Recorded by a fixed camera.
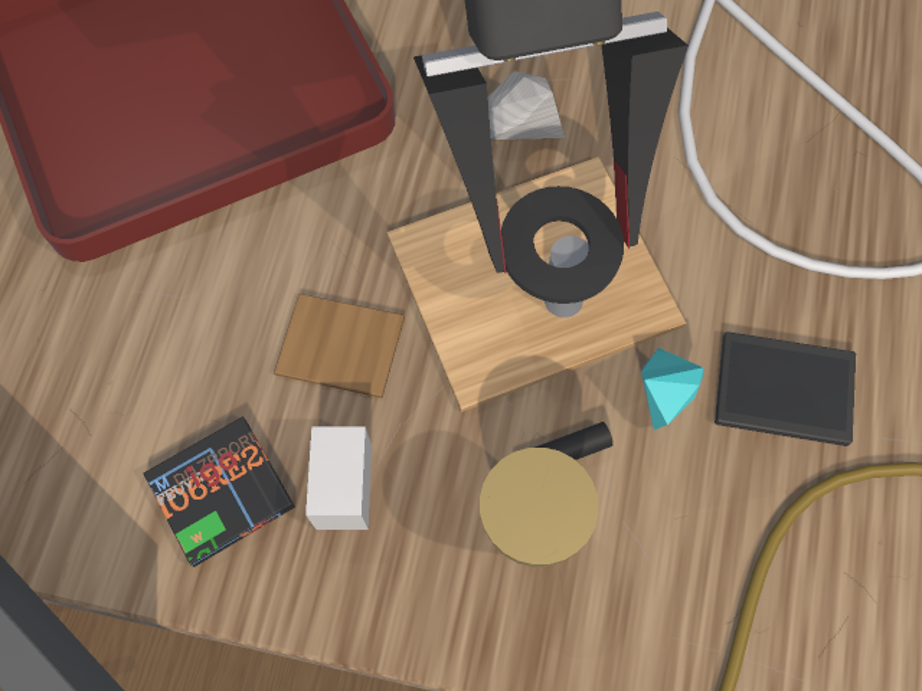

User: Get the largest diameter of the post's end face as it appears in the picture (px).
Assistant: 43 px

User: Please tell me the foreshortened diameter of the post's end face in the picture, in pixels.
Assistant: 38 px

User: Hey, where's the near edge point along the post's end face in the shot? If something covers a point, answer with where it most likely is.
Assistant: (568, 273)

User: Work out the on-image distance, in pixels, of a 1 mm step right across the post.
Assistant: 2.3

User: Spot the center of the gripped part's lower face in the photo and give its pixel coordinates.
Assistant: (560, 246)

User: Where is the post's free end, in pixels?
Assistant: (571, 254)

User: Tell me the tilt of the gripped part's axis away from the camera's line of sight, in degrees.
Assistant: 26.2°

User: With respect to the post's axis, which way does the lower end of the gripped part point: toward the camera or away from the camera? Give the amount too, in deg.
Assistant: Away, 2.1°

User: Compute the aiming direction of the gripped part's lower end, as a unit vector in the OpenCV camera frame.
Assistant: [-0.05, 0.33, 0.94]

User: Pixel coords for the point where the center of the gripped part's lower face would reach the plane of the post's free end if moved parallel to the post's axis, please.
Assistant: (559, 251)

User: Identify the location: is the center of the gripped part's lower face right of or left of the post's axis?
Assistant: Left

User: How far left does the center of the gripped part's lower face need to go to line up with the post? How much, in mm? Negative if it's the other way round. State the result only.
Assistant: -5.4

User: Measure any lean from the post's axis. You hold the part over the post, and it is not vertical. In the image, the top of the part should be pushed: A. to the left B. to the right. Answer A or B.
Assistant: A
